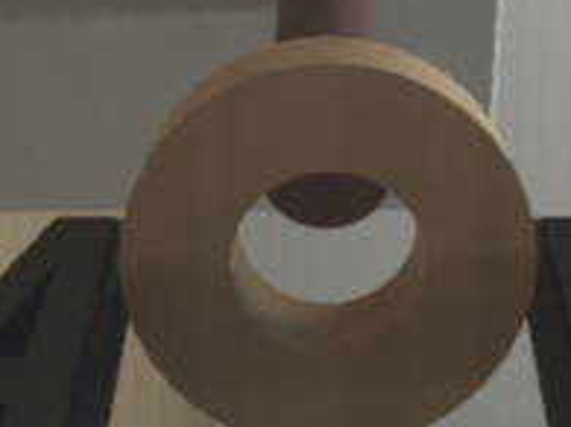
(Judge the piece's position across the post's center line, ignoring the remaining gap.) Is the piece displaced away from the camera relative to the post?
No

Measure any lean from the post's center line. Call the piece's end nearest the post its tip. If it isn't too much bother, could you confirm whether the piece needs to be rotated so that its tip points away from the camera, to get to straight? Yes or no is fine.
No
